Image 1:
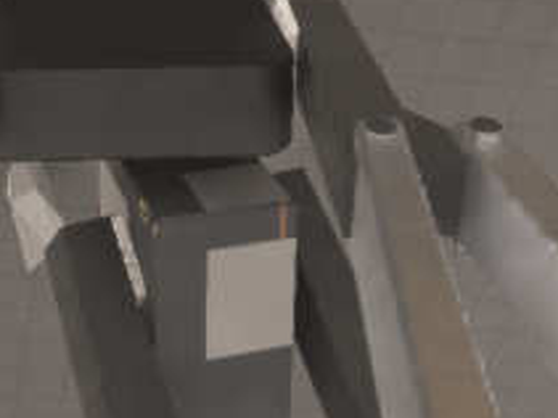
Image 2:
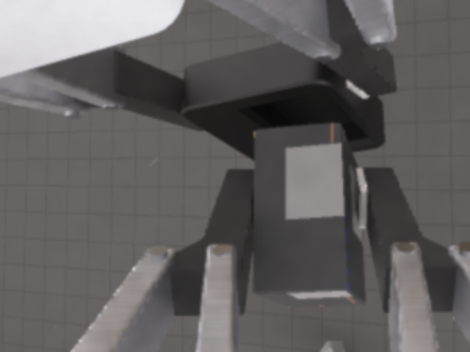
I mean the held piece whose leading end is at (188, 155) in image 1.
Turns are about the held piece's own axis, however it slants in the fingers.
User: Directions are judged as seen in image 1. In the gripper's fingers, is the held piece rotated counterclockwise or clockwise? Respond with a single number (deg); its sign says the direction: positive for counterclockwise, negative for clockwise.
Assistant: -12

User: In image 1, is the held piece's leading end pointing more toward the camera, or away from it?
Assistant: toward
